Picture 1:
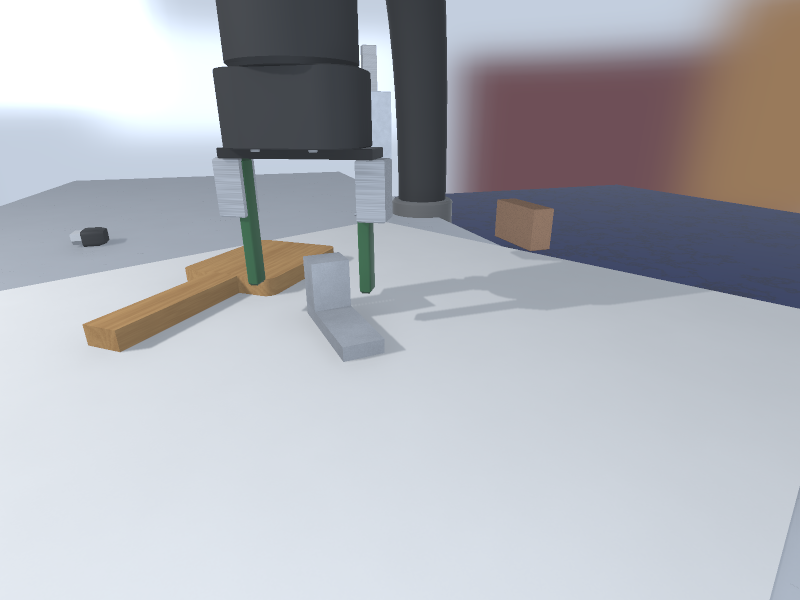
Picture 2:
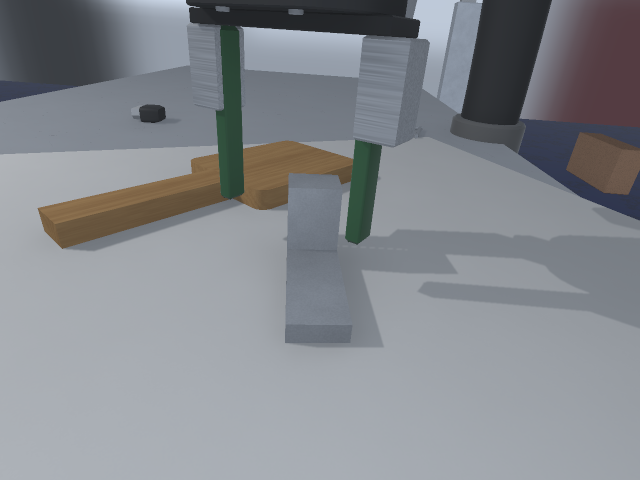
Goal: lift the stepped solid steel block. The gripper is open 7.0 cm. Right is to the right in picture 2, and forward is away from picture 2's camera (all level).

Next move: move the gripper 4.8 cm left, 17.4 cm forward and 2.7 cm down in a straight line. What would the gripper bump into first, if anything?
The stepped solid steel block
